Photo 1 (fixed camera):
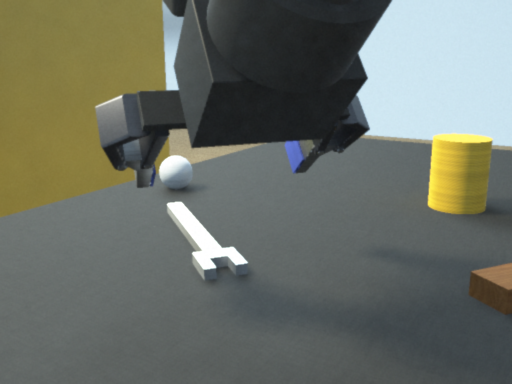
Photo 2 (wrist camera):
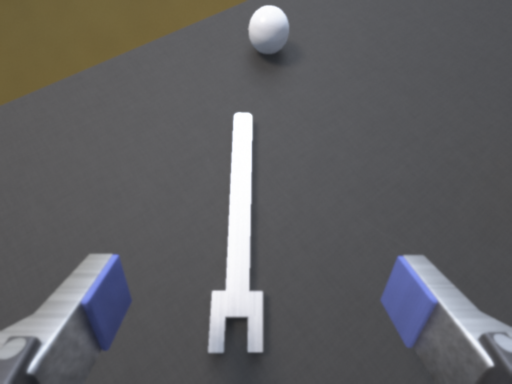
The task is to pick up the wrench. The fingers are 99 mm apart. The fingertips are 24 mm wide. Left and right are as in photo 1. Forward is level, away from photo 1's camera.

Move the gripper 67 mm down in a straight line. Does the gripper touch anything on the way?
Yes.
